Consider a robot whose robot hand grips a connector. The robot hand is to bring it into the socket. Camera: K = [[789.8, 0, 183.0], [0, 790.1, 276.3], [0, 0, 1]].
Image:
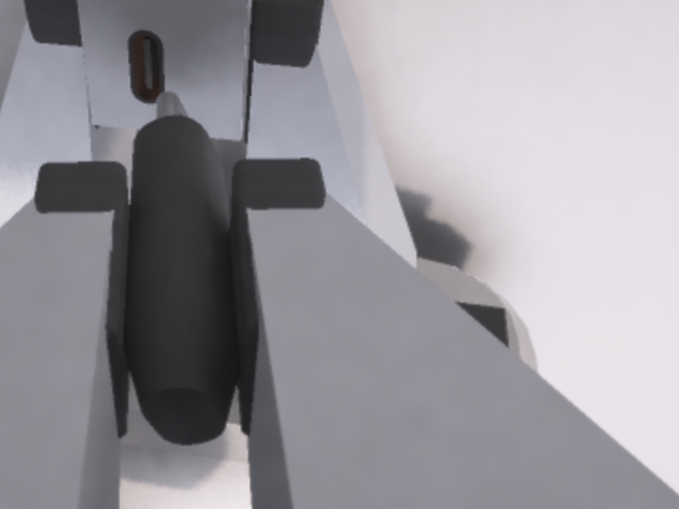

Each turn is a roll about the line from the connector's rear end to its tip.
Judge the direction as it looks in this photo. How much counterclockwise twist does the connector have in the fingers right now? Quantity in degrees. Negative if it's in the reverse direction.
23
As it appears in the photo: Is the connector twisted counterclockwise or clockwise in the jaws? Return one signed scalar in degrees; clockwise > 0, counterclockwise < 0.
-23
